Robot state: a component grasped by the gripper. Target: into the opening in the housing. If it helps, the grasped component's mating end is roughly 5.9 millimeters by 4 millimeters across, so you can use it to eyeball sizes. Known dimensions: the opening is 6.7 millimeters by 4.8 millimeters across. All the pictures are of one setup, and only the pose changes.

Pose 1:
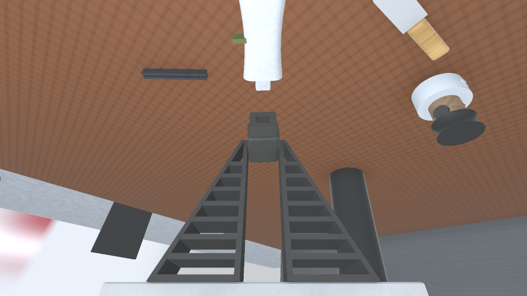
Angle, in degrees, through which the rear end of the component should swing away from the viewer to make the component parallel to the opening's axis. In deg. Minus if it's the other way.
0
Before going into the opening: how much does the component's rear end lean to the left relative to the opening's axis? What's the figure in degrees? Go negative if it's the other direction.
0
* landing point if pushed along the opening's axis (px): x=263, y=119

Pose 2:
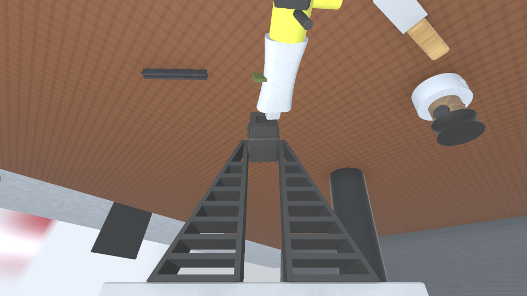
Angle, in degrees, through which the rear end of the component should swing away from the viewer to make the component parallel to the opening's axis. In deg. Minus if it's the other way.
-1
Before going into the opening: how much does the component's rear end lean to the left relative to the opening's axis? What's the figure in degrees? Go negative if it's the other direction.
-7
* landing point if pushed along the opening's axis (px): x=272, y=121

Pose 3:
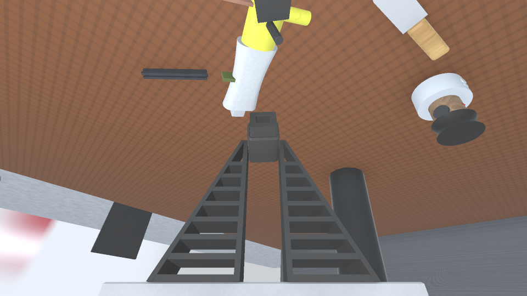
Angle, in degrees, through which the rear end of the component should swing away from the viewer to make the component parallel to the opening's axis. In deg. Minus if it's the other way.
4
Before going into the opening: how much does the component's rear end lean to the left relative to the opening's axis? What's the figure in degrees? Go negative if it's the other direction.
-17
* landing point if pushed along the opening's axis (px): x=237, y=115

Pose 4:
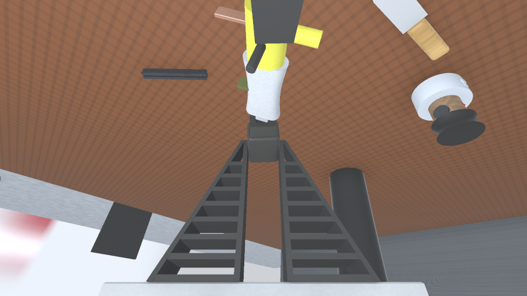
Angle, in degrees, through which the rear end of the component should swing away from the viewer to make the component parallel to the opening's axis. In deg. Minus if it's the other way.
17
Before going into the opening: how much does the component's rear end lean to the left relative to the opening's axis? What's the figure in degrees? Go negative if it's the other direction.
-2
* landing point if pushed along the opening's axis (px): x=262, y=119

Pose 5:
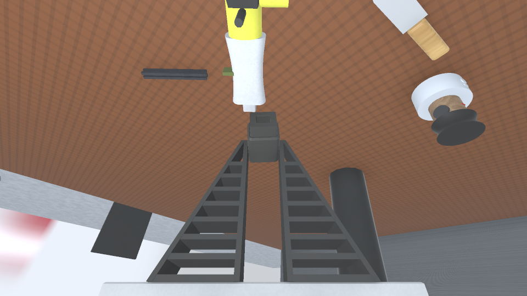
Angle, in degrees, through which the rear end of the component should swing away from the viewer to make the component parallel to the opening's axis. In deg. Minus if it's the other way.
0
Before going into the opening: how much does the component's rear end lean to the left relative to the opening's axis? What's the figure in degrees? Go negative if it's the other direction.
0
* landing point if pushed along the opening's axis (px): x=249, y=109

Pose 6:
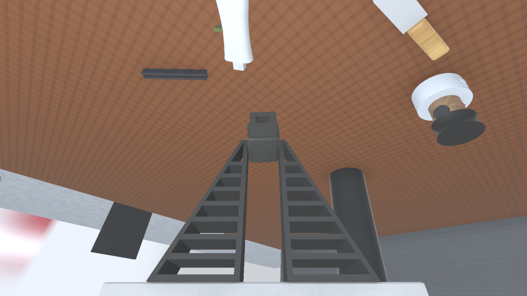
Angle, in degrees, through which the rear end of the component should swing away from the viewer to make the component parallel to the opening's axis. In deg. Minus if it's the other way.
2
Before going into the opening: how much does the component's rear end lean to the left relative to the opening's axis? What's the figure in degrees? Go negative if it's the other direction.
1
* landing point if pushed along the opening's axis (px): x=241, y=81

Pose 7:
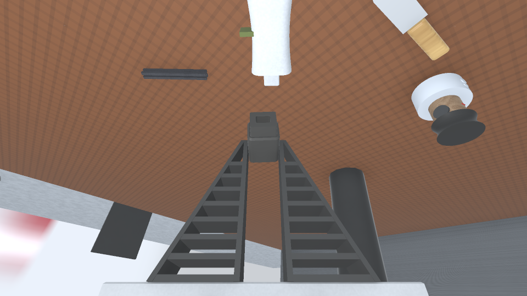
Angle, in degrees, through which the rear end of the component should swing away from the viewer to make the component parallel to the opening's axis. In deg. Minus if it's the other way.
-1
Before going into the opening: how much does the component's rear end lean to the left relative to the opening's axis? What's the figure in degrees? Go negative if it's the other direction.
3
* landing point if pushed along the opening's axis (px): x=270, y=119

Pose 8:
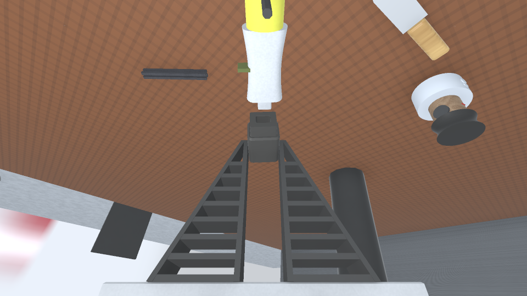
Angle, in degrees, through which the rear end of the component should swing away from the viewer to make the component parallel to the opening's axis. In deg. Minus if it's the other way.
3
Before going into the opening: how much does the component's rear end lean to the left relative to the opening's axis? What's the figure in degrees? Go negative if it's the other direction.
0
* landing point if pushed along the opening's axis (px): x=264, y=116
